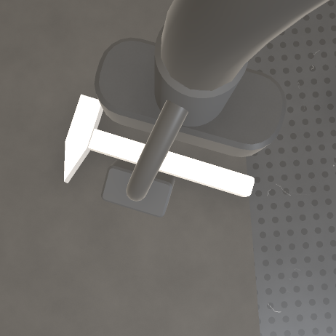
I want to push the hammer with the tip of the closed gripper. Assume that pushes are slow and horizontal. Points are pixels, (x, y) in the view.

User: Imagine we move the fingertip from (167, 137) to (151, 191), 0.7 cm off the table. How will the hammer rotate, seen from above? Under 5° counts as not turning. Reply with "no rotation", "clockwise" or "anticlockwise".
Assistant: clockwise
